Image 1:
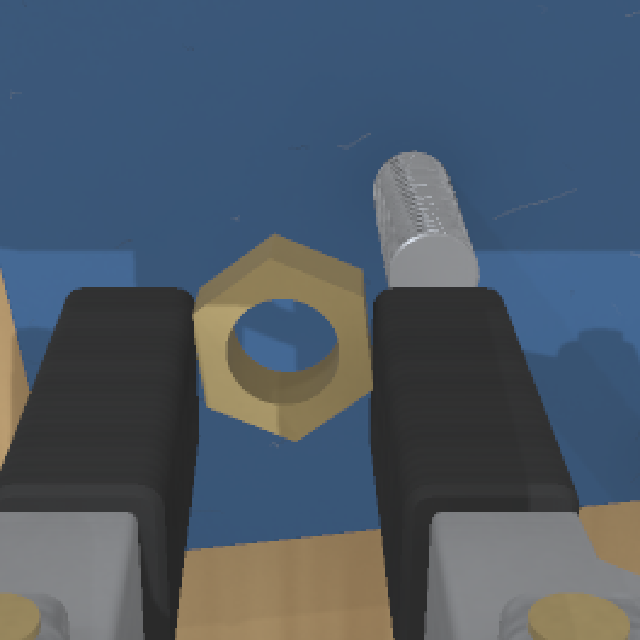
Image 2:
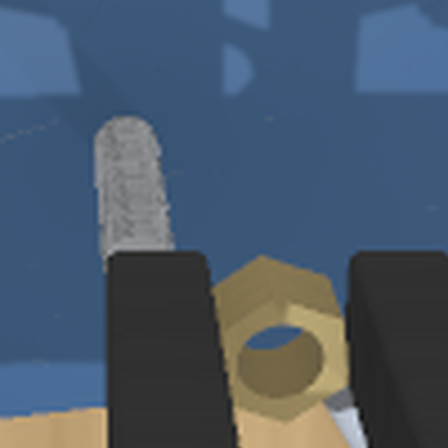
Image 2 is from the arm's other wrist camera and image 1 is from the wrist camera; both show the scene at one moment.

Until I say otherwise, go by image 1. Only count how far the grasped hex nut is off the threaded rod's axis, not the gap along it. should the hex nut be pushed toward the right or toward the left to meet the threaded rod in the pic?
toward the right

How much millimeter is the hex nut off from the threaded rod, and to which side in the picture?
12.2 mm to the left
